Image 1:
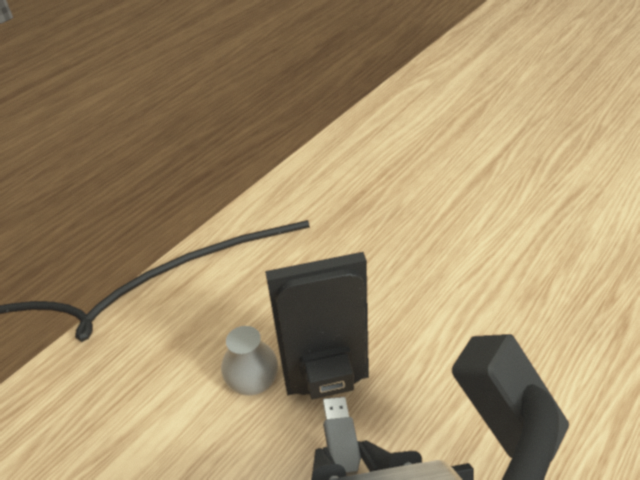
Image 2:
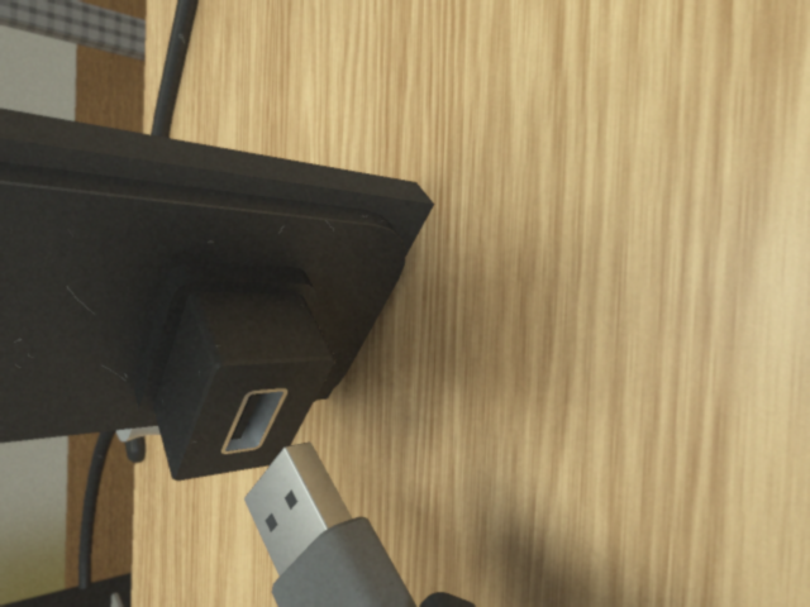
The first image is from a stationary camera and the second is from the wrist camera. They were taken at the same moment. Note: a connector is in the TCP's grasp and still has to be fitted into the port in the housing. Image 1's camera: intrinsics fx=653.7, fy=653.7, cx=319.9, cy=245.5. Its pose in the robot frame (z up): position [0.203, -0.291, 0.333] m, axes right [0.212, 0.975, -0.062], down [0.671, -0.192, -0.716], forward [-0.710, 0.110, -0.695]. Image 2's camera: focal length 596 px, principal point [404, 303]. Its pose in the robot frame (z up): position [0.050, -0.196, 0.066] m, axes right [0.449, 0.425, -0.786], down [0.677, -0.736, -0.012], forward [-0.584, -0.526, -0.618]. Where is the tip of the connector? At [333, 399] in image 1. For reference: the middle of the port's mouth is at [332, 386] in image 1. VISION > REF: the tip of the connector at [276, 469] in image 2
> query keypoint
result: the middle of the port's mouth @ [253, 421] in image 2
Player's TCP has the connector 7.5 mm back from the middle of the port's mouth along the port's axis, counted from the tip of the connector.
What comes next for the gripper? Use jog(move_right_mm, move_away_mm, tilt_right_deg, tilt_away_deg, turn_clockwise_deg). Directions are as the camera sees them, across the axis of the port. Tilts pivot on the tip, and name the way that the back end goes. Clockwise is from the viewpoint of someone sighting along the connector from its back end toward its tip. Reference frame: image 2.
jog(-0.5, -1.3, -5, -7, -9)
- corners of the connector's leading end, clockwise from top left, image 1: [323, 399], [345, 396], [344, 400], [322, 402]
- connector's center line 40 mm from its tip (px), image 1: [347, 473]
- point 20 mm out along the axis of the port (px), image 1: [340, 418]
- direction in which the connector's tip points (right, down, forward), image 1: [-0.16, -0.77, 0.62]
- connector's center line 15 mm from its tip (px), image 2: [328, 574]
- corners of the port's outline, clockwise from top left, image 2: [249, 393], [284, 390], [257, 446], [224, 451]
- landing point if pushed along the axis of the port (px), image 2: [259, 424]
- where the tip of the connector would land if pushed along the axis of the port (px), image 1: [330, 388]
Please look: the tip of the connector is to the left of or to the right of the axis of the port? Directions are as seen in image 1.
left
